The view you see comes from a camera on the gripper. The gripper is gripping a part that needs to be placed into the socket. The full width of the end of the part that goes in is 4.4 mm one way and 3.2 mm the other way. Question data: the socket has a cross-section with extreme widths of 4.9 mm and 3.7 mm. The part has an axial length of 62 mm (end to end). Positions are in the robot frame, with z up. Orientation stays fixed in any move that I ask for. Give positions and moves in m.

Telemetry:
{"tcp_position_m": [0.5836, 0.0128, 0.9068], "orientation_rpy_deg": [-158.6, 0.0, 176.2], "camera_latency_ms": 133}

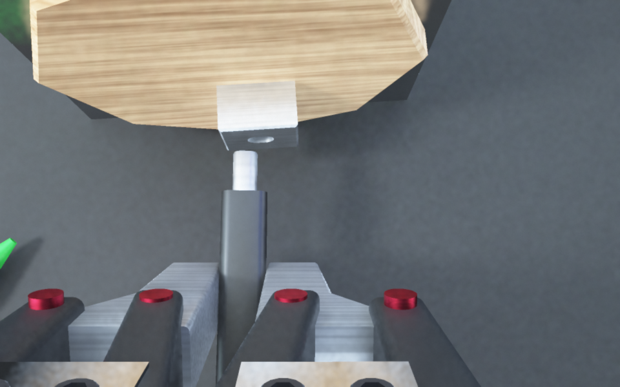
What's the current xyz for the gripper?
[0.5836, 0.0128, 0.9068]
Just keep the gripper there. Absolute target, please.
[0.5836, 0.0128, 0.9068]
